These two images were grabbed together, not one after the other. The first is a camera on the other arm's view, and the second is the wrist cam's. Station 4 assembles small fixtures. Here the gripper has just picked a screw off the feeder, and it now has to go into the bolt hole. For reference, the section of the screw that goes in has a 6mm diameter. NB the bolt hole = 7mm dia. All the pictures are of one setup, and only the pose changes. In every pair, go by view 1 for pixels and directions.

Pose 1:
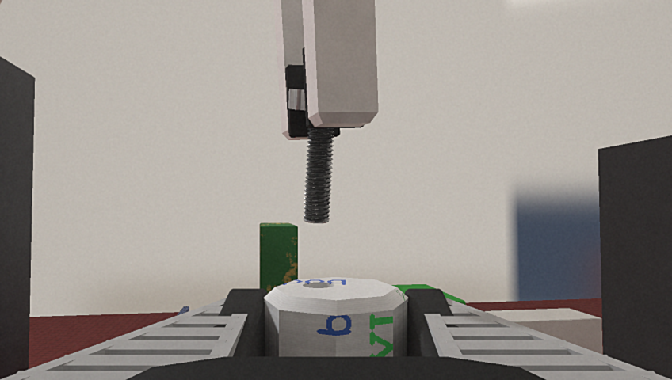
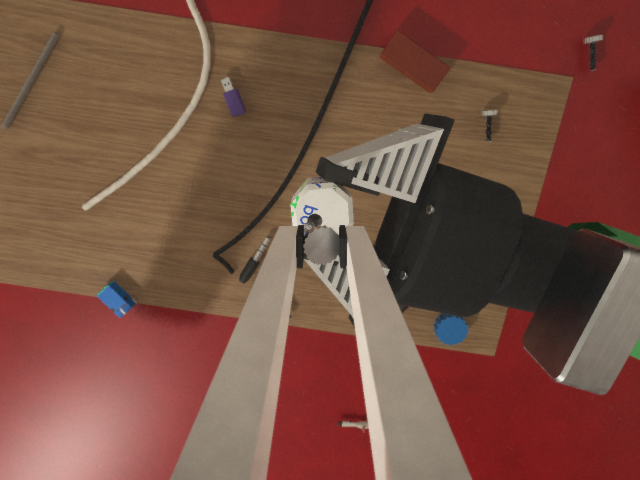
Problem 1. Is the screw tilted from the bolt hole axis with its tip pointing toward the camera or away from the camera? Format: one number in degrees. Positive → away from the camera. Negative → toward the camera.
11

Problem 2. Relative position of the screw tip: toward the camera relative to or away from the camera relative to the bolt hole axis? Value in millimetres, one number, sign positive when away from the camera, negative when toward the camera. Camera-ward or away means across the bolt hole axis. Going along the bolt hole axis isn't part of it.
2

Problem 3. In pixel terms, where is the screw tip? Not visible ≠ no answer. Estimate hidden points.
(316, 220)

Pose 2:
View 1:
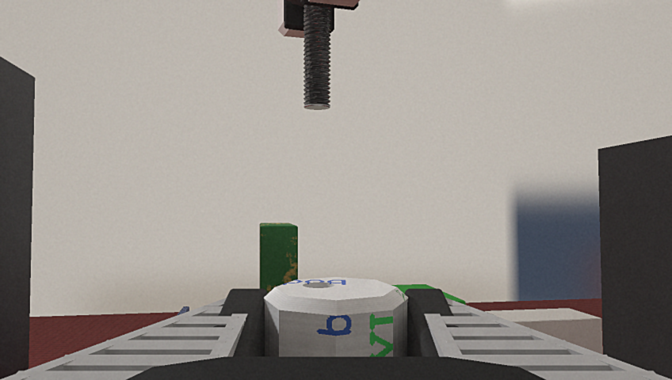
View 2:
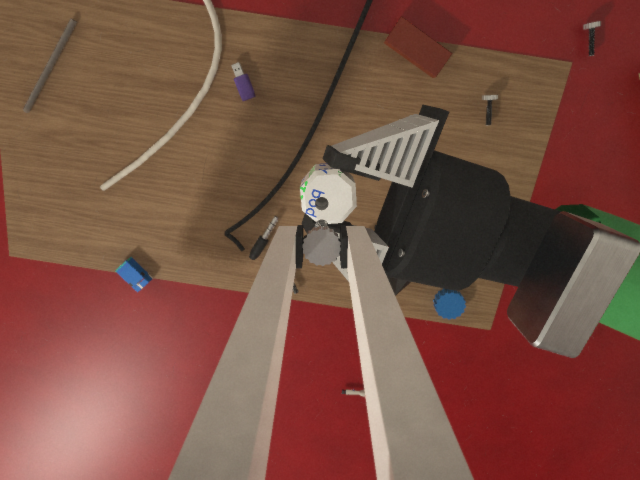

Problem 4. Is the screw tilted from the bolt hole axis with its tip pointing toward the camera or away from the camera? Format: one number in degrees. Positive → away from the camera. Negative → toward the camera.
0

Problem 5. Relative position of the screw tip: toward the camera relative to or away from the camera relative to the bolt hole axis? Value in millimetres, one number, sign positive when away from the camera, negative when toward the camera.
0

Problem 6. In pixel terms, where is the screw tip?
(317, 107)

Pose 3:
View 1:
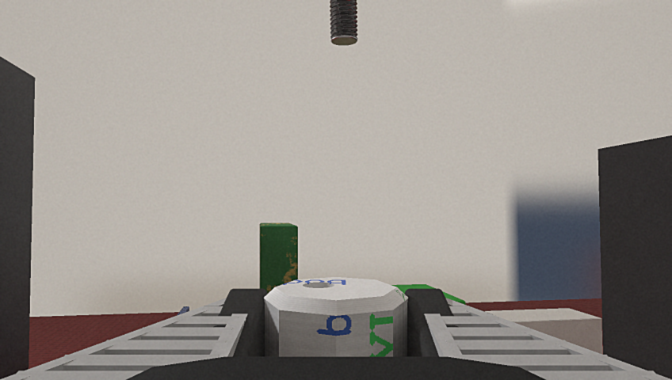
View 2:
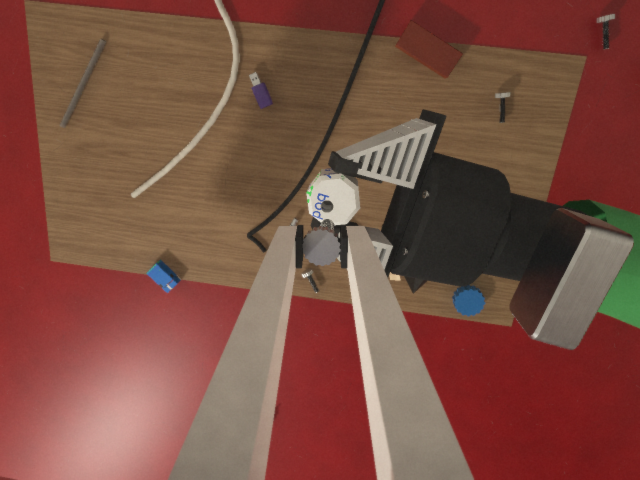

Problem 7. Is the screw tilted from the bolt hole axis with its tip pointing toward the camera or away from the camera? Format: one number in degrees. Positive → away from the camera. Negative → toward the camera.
-2

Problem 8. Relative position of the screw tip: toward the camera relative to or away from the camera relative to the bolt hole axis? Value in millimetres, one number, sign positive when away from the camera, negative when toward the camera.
-1

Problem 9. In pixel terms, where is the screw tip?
(344, 41)

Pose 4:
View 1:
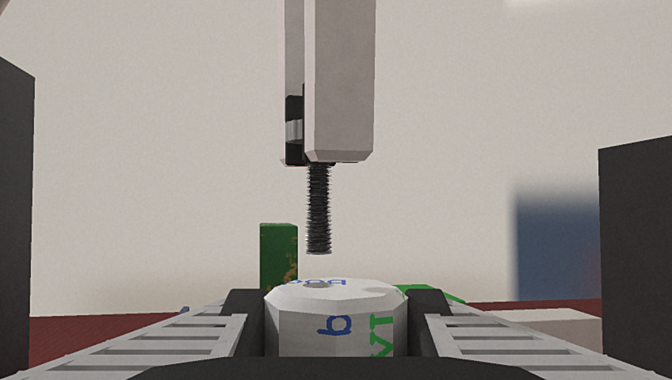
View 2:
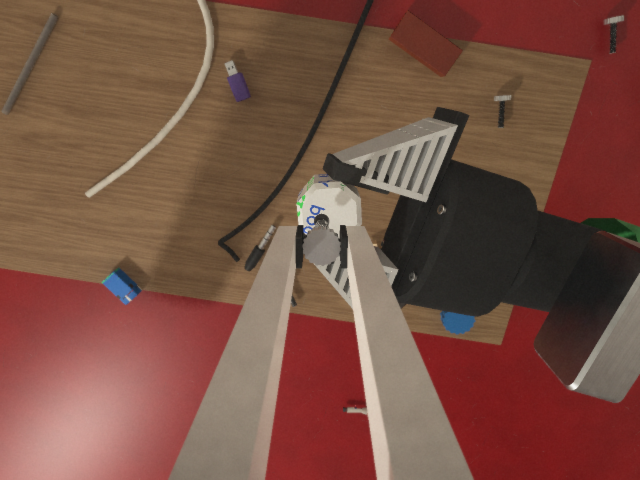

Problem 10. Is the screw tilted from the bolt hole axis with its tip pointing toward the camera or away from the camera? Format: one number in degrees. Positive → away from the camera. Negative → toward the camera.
0

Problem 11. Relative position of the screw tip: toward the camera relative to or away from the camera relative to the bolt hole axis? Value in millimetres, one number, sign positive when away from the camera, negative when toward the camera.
0

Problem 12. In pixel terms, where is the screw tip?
(318, 253)

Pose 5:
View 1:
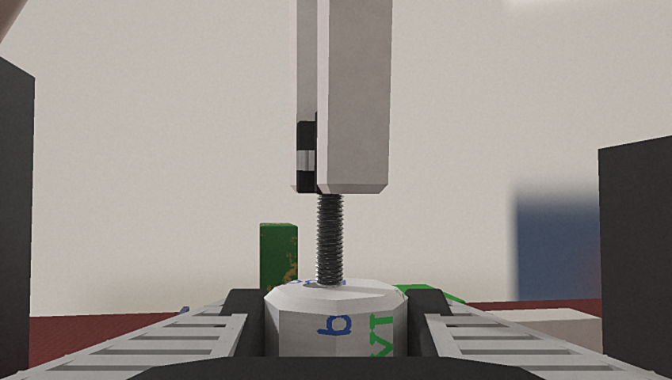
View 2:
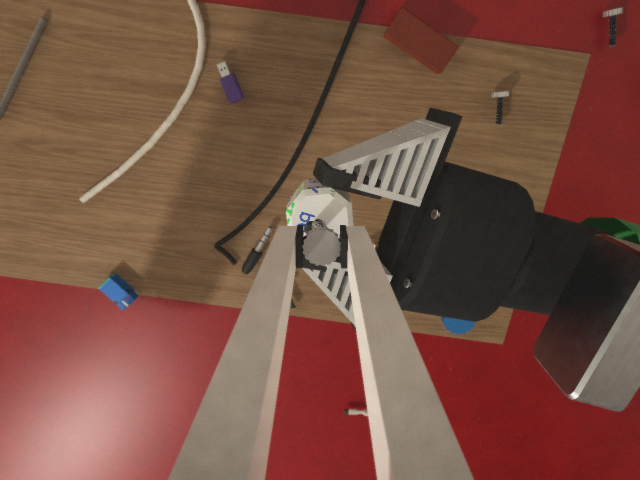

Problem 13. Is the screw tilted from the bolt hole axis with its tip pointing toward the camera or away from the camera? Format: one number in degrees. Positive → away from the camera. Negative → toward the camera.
3

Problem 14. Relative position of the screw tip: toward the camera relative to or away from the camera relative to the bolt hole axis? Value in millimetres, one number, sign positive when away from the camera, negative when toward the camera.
-2

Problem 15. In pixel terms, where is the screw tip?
(329, 284)
